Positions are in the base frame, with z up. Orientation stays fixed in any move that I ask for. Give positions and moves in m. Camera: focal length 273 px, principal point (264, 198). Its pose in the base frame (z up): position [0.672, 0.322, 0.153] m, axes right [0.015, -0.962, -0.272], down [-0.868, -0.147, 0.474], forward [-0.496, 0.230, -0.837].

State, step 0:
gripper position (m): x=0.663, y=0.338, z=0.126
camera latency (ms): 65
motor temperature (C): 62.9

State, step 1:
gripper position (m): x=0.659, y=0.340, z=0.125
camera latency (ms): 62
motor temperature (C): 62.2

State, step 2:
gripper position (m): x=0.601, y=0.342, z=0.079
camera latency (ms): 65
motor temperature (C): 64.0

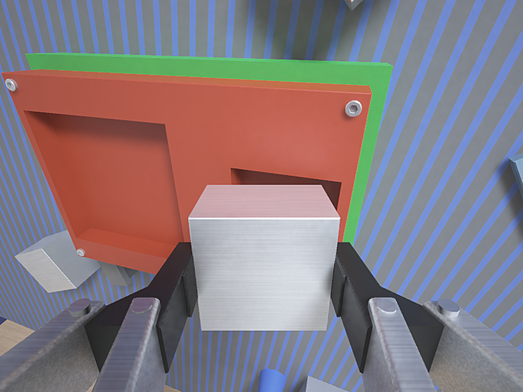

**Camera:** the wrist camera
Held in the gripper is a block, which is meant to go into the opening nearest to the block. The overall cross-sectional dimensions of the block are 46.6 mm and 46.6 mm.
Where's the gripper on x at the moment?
0.601 m

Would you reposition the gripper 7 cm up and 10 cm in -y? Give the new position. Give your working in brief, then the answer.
Now at x=0.601, y=0.342, z=0.079
Move by x=0.000, y=-0.100, z=0.070
x: 0.601 + 0.000 = 0.601
y: 0.342 - 0.100 = 0.242
z: 0.079 + 0.070 = 0.149
Final answer: x=0.601, y=0.242, z=0.149
